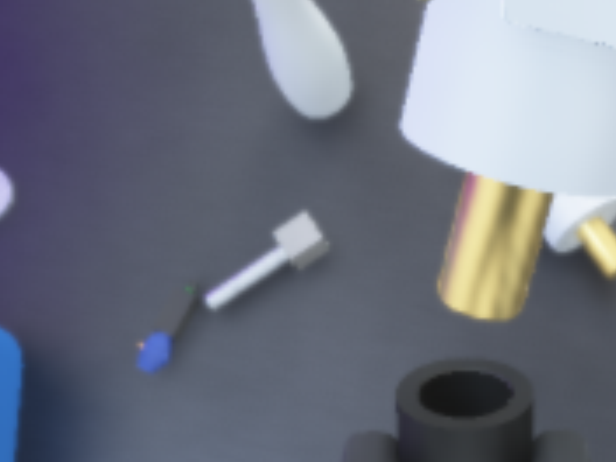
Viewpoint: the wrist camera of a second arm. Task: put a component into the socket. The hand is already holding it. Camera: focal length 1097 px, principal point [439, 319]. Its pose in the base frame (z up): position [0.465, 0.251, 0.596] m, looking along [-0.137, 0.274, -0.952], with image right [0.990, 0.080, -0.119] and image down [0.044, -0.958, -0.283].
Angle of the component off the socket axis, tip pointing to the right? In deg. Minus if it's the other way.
-14
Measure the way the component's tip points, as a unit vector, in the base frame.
[-0.24, -0.76, -0.60]
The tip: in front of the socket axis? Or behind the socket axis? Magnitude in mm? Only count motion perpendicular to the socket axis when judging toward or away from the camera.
2.1 mm behind
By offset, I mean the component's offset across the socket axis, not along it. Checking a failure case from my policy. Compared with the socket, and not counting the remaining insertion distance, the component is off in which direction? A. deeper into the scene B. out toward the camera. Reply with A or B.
A
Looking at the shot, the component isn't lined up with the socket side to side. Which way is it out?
Right
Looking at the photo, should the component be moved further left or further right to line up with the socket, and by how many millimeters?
Further left, 1.9 mm
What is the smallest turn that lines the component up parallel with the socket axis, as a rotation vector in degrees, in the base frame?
[5, -10, 10]
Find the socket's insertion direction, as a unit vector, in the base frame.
[0.00, -0.72, -0.69]
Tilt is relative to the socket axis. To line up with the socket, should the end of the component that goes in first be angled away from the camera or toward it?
away
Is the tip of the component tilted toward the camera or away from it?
toward
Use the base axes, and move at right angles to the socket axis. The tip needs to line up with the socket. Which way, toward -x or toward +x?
-x
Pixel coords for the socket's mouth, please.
[464, 391]
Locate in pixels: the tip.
[478, 301]
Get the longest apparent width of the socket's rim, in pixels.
93
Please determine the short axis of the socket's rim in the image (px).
48
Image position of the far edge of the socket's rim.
[464, 368]
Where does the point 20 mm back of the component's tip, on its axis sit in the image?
[520, 147]
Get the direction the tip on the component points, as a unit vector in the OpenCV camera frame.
[-0.23, 0.89, 0.39]
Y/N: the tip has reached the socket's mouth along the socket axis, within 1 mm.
No
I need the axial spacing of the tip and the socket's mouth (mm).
11.7
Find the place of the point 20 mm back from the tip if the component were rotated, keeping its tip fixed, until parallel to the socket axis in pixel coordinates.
[477, 145]
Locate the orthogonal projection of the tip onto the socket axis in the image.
[463, 309]
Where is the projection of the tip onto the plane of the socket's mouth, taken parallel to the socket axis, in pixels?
[479, 383]
